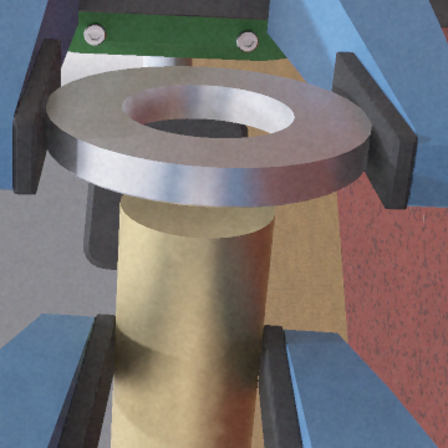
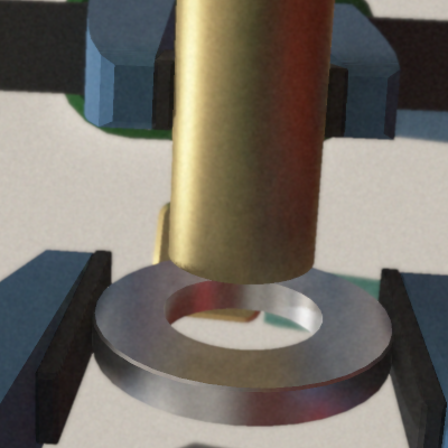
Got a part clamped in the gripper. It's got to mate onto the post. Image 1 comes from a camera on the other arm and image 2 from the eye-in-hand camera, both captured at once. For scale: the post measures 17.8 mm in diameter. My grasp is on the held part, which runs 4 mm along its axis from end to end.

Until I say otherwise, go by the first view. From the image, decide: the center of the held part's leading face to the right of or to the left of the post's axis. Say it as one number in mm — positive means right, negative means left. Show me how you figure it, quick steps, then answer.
Leading end at (205, 145), post at (197, 205)
Gap along the axis ≈ 6.7 mm
Pushed straight on, it lands at (201, 199)
Its miss has a component of 3.3 px right
Scale that way ≈ 8.64 px/mm
Offset = 3.3 / 8.64 = 0.4 mm
Answer: 0.4
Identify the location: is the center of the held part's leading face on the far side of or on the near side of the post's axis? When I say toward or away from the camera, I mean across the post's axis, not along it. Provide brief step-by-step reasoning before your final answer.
Leading end at (205, 145), post at (197, 205)
Gap along the axis ≈ 6.7 mm
Pushed straight on, it lands at (201, 199)
Its miss has a component of 6.2 px to the far side
Scale that way ≈ 3.37 px/mm
Offset = 6.2 / 3.37 = 1.8 mm
Answer: far side
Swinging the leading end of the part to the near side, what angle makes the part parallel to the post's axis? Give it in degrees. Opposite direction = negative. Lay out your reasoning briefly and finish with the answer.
Leading end at (205, 145)
10 mm back along its center line: (211, 60)
If it were straight, that would be at (211, 60)
The difference has a component of 0.1 px to the far side
At about 2.35 px/mm, that's 0.1 / 2.35 = 0.0 mm
Its rear end leans asin(0.0 / 10) = 0° that way
Answer: 0
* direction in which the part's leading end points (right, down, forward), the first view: [-0.05, 0.92, 0.38]
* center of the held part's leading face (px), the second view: (242, 311)
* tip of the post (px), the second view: (241, 254)
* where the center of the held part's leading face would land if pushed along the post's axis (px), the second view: (245, 260)
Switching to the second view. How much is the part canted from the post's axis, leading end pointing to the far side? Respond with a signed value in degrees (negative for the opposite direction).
0
